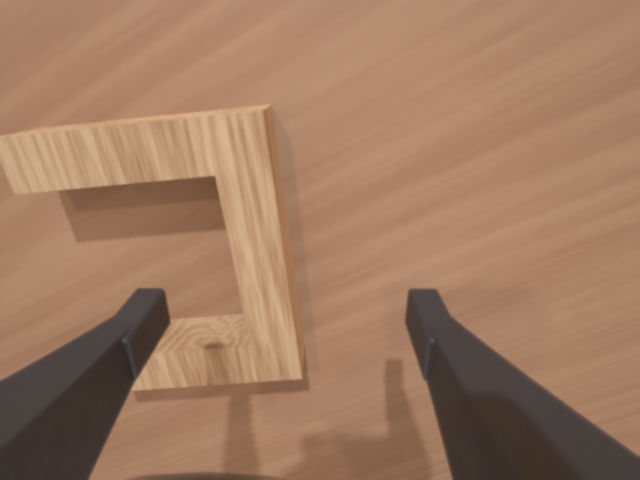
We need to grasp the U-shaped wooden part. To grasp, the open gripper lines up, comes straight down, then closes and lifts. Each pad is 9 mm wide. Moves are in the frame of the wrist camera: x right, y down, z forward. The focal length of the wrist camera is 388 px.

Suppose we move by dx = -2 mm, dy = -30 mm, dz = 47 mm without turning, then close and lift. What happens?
It's held firmly, and lifts cleanly.

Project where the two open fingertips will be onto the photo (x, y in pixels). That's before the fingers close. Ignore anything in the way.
[210, 212] and [376, 212]

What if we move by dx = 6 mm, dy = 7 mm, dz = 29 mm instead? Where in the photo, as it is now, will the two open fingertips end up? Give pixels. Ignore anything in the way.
[216, 312] and [403, 312]
